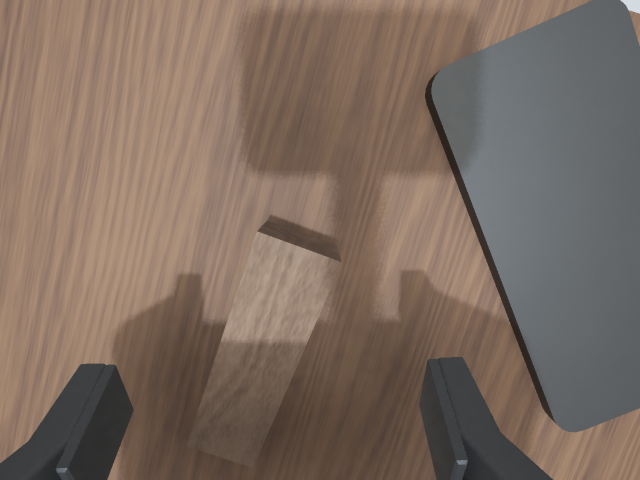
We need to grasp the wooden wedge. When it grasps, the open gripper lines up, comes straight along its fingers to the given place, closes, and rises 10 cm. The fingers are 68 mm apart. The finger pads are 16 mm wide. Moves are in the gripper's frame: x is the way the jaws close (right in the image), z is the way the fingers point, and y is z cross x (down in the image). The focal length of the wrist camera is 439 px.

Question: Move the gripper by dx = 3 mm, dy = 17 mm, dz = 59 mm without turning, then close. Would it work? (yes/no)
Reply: yes

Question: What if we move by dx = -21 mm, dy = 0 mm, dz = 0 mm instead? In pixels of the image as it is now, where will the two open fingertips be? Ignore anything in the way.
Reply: (32, 388) and (329, 383)

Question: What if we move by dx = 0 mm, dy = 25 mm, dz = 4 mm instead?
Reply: (155, 432) and (407, 428)

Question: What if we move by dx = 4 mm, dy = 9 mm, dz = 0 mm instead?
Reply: (153, 411) and (435, 406)
